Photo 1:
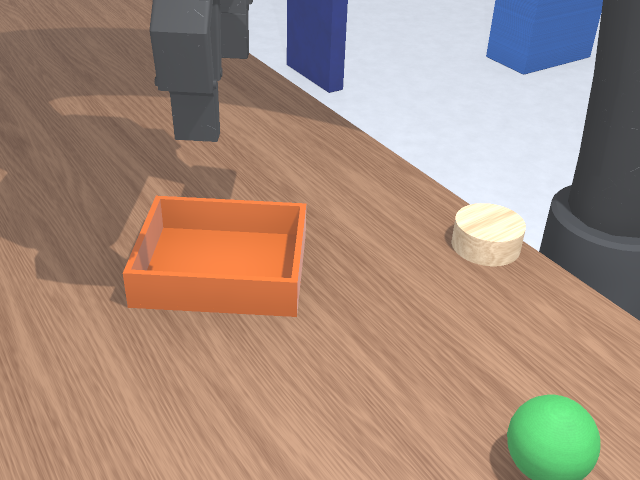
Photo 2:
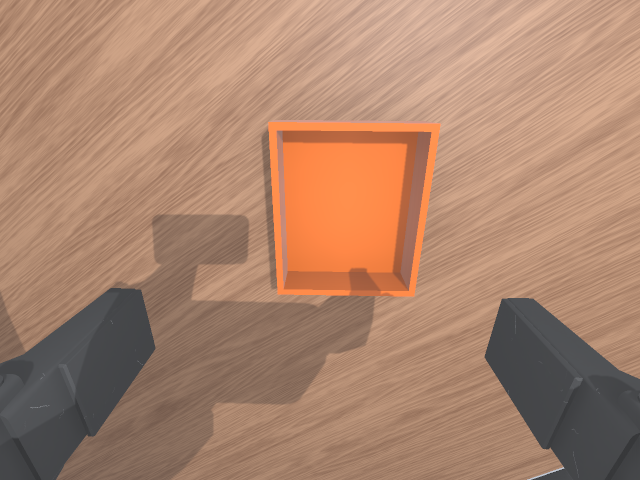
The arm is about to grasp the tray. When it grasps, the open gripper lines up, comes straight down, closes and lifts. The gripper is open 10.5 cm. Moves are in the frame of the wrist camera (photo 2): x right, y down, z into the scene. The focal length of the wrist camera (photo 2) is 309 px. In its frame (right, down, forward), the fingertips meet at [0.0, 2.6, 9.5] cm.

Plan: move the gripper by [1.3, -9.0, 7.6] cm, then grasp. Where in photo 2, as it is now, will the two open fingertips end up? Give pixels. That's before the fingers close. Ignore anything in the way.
[249, 121] and [439, 125]

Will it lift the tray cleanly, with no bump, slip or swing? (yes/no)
yes

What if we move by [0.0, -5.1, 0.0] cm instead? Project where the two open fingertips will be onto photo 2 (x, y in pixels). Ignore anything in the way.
[149, 155] and [491, 163]

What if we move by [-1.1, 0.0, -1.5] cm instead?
[75, 334] and [481, 344]

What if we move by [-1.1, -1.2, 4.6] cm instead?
[180, 267] and [410, 272]
